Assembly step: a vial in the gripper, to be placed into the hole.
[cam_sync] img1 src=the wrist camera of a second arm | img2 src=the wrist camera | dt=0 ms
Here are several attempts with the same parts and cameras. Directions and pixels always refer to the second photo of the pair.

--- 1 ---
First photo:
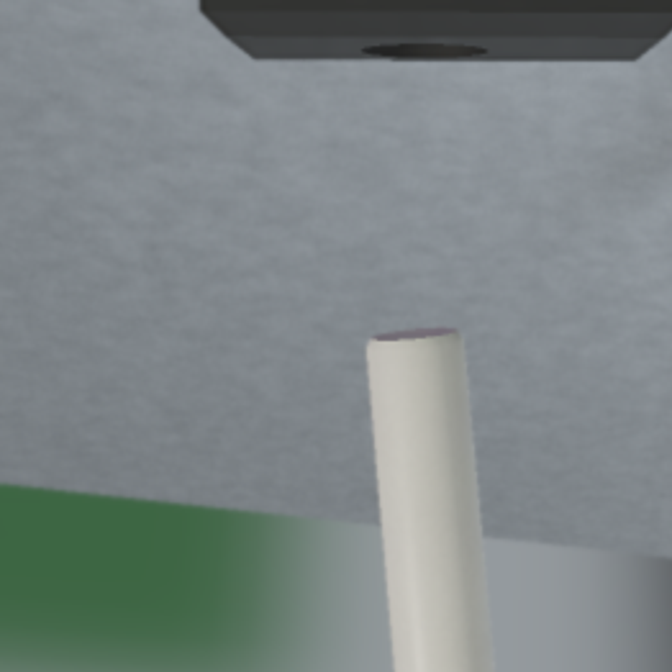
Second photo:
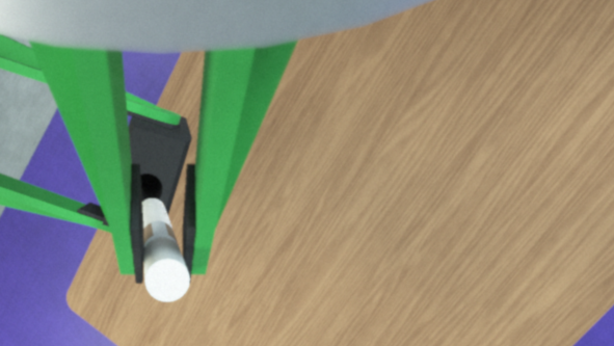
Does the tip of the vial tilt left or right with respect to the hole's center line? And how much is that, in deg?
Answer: Left, 3 deg
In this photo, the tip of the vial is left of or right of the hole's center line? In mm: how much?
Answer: Right, 2.7 mm
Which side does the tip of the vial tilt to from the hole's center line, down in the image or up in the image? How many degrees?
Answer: Down, 5 deg
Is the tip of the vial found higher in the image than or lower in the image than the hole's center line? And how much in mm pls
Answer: Lower, 1.7 mm

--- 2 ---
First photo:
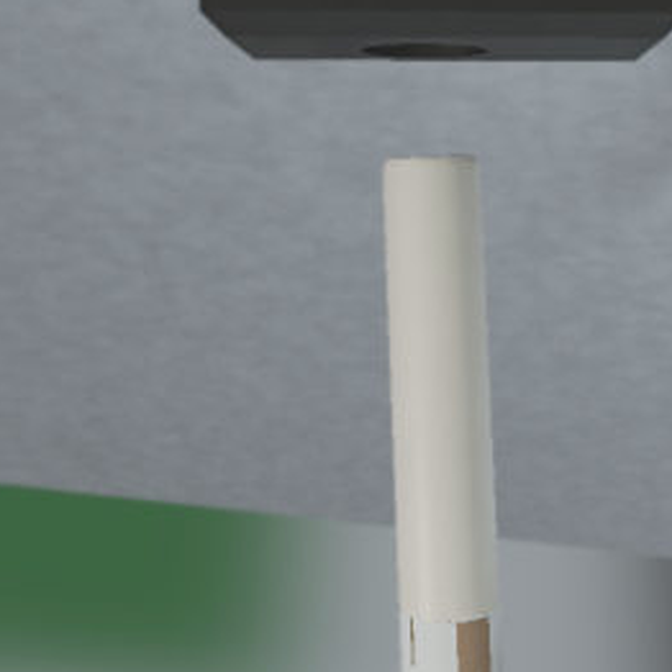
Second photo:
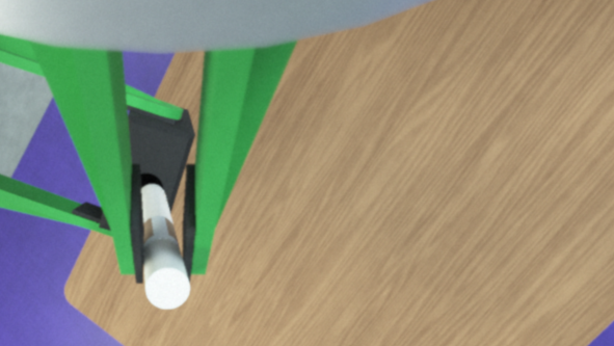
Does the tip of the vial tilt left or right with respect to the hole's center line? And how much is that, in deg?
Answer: Left, 3 deg
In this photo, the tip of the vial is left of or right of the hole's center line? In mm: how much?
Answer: Right, 2.3 mm
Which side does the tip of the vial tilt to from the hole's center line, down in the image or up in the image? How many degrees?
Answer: Down, 2 deg
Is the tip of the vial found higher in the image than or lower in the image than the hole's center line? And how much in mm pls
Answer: 0.0 mm

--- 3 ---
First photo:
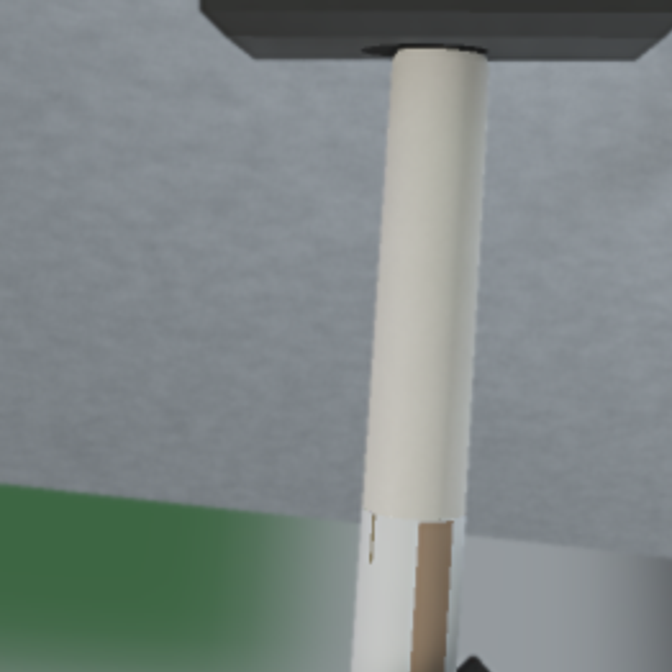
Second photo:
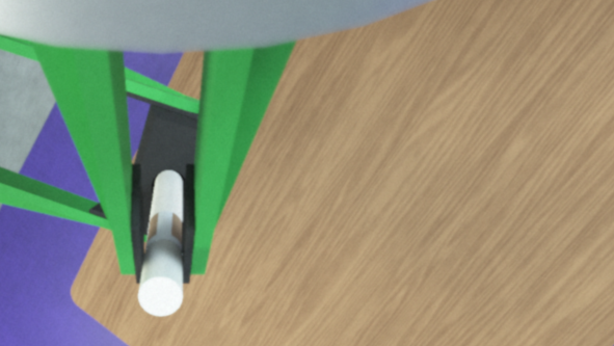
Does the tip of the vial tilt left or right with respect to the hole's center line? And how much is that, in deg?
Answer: Right, 2 deg
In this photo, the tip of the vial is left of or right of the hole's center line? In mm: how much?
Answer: Left, 0.2 mm
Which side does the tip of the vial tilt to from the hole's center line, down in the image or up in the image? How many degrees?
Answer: Up, 3 deg
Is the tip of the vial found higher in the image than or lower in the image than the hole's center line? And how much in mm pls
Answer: Higher, 1.9 mm
